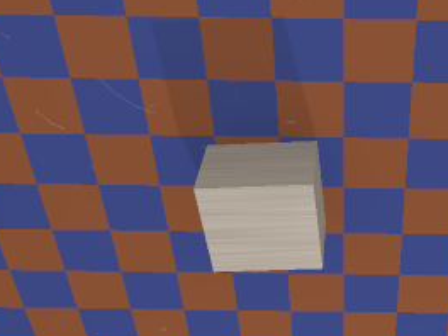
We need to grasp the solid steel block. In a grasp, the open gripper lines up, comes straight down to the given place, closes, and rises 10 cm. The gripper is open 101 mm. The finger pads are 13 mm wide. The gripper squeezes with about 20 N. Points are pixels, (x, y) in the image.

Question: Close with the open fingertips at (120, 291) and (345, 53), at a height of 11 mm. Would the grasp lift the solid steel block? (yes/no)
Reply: no
